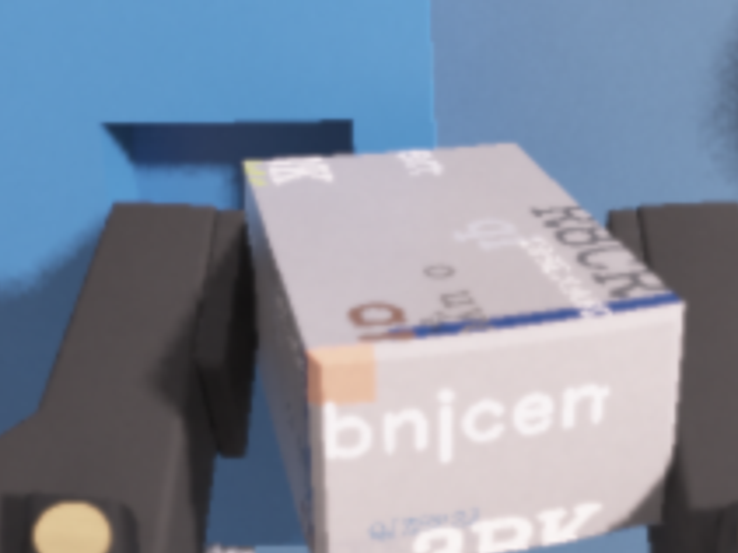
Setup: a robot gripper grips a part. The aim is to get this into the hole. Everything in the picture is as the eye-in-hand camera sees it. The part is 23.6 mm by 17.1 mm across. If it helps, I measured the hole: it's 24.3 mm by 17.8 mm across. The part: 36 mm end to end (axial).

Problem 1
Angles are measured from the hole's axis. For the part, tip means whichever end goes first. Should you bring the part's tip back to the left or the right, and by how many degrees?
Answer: The right, 13°
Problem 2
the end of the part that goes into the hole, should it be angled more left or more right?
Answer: right
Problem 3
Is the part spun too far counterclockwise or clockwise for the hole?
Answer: Clockwise
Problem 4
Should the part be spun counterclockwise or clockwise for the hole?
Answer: Counterclockwise
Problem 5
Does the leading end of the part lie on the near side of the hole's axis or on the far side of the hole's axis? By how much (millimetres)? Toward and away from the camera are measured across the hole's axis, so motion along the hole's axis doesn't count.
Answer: 4.4 mm to the near side
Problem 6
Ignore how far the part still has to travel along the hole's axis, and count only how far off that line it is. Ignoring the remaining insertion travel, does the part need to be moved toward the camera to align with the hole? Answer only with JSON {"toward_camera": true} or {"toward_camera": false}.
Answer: {"toward_camera": false}
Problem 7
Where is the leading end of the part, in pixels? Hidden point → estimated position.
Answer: [380, 241]
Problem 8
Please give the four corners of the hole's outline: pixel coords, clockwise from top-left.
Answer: [99, 122], [352, 118], [363, 291], [118, 291]
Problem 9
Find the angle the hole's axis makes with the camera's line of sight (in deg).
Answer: 23
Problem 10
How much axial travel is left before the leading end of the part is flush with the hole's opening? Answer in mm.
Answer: 9.0 mm
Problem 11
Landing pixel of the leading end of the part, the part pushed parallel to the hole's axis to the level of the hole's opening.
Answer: [384, 205]
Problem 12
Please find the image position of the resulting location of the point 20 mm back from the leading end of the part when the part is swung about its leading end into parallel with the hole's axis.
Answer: [371, 343]
